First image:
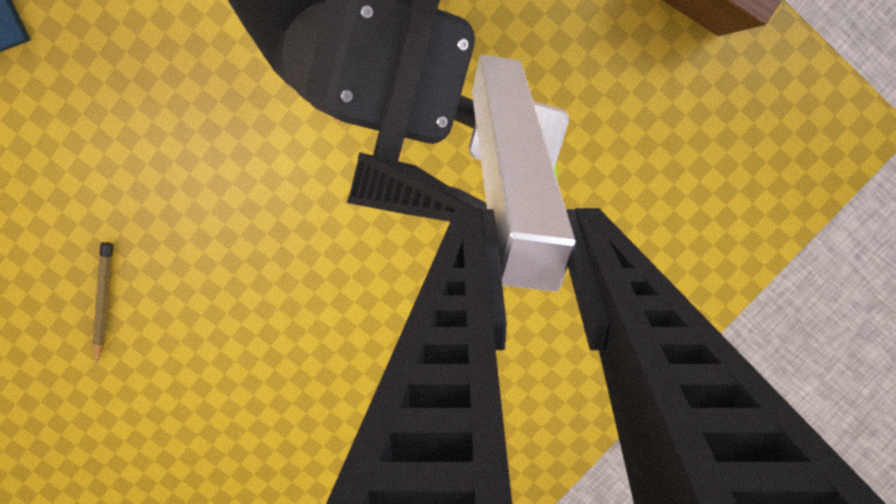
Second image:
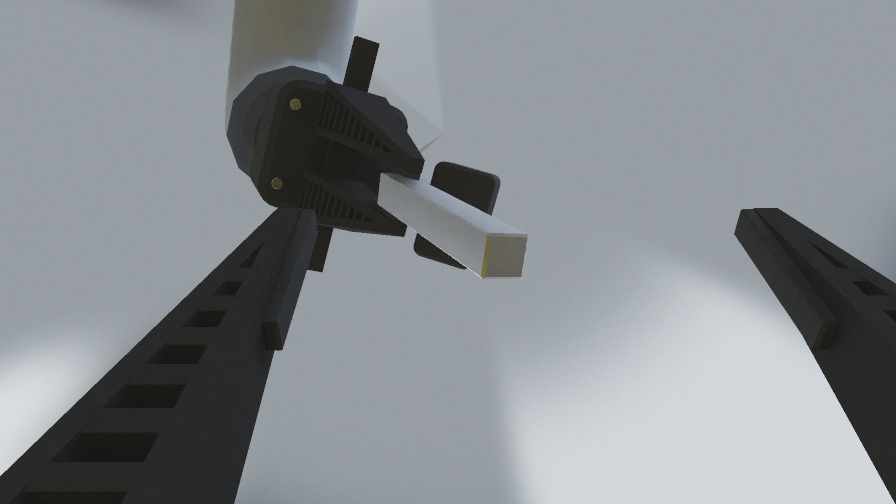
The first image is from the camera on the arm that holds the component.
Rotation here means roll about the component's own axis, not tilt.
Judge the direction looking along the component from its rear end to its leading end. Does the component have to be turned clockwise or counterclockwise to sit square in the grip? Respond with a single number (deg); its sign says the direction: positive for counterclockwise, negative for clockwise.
10
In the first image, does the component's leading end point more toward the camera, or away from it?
away
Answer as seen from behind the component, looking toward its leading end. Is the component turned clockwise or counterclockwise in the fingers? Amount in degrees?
clockwise, 10 degrees
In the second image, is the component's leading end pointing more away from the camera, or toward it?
toward
